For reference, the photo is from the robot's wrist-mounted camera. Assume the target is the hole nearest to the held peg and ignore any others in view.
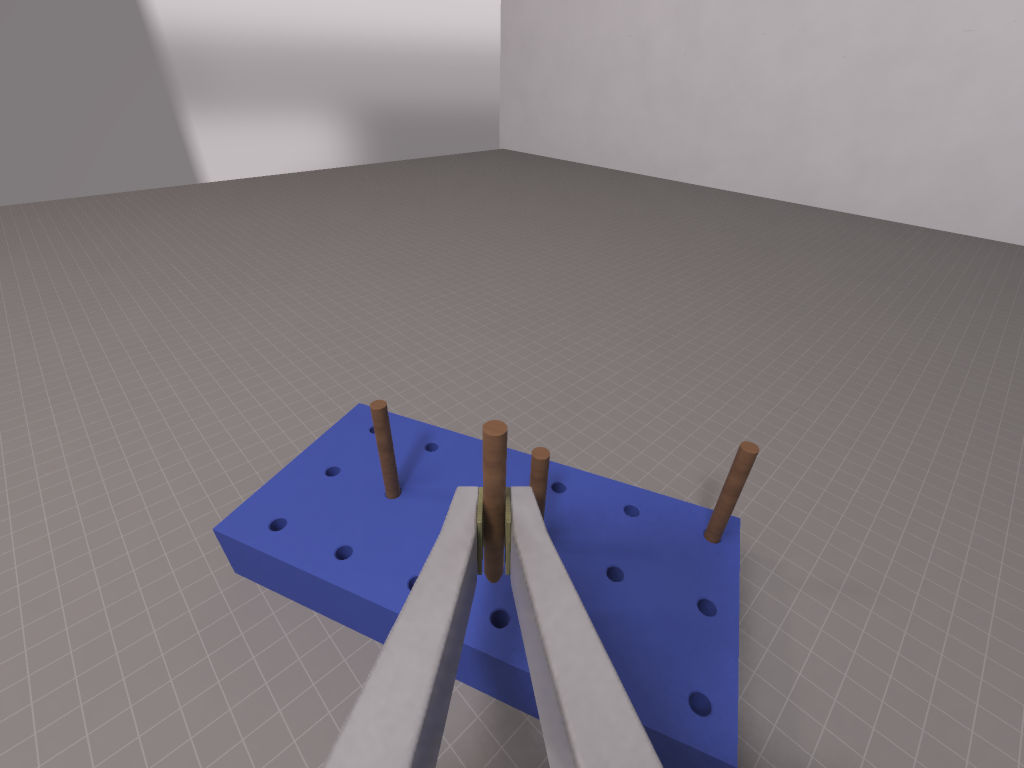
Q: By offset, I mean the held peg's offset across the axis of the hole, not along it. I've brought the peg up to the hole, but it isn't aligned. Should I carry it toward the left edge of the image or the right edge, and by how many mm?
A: The right edge, 1.9 mm
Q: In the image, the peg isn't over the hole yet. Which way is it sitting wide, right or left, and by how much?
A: Left, 1.9 mm
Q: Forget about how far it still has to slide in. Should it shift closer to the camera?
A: Yes
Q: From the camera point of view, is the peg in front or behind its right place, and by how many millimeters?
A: Behind, 1.9 mm
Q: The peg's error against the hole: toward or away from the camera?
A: Away
